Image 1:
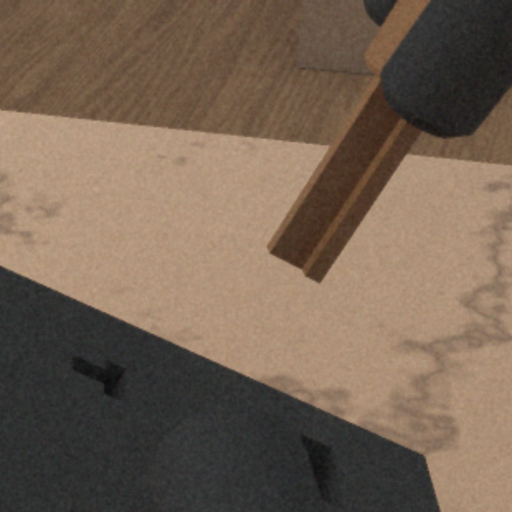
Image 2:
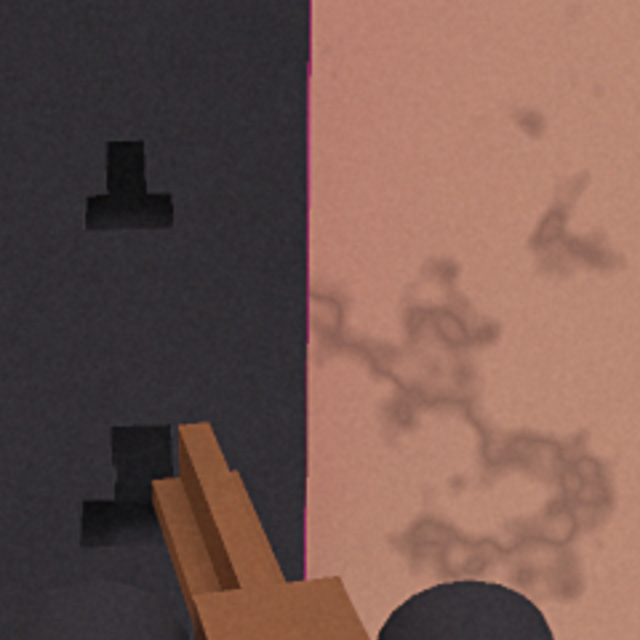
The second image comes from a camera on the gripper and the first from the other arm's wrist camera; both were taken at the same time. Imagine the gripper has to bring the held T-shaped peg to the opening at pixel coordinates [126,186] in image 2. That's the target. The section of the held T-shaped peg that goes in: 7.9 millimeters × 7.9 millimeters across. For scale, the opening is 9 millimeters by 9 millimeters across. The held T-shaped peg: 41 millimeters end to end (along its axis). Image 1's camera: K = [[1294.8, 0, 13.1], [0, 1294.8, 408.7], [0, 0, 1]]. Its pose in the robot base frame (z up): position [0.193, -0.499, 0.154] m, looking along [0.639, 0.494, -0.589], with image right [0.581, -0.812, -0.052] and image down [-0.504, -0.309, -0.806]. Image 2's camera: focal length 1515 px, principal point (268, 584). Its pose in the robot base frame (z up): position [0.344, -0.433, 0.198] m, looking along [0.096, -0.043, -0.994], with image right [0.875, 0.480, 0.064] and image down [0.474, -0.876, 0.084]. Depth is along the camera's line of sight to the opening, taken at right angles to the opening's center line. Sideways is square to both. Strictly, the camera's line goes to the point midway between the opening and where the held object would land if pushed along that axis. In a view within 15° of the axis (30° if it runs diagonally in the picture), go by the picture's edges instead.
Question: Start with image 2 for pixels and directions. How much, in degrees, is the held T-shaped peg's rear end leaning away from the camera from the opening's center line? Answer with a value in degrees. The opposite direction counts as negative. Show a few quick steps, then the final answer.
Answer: Leading end at (194, 462)
20 mm back along its center line: (241, 582)
If it were straight, that would be at (203, 581)
The difference has a component of 4.4 px away from the camera
At about 10.46 px/mm, that's 4.4 / 10.46 = 0.4 mm
Its rear end leans asin(0.4 / 20) = 1° that way, so its leading end points towards the camera
=> 1

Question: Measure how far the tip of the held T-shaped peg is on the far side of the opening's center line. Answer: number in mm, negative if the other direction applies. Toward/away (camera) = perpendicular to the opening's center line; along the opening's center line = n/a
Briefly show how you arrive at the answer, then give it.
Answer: Image 2: leading end at (194, 462), opening at (126, 186)
Image 1: leading end at (291, 261), opening at (99, 374)
Let g be the gap along the axis, d the offset away from image 2's camera, and s the offset to the right in image 2
s ≈ 5.5 mm
In image 2 it looks 24.1 mm out along the axis: 0.31 g + 0.95 d - 0.05 s = 24.1
In image 1 it looks 28.4 mm out along the axis: 0.86 g + 0.14 d + 0.5 s = 28.4
Solving: g = 27.1 mm, d = 16.8 mm
=> 16.8

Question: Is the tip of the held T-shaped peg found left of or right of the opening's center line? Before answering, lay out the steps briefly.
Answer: Leading end at (194, 462), opening at (126, 186)
Gap along the axis ≈ 27.2 mm
Pushed straight in, it lands at (185, 340)
Its miss has a component of 53.6 px right
Scale that way ≈ 9.72 px/mm
Offset = 53.6 / 9.72 = 5.5 mm
=> right

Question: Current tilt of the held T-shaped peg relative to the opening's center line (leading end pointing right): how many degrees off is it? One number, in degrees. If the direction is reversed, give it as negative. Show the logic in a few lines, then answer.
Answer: Leading end at (194, 462)
20 mm back along its center line: (241, 582)
If it were straight, that would be at (203, 581)
The difference has a component of 38.8 px right
At about 12.45 px/mm, that's 38.8 / 12.45 = 3.1 mm
Its rear end leans asin(3.1 / 20) = 9° that way, so its leading end points left
=> -9
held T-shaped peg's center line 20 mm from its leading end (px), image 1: (370, 140)
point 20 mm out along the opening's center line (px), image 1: (164, 271)
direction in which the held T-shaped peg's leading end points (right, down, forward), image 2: [-0.23, -0.55, 0.80]
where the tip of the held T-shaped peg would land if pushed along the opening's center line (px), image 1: (196, 396)

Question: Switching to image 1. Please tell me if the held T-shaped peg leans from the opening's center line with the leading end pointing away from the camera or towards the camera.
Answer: towards

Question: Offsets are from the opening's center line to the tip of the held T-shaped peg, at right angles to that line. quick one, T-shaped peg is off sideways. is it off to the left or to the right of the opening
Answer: to the right
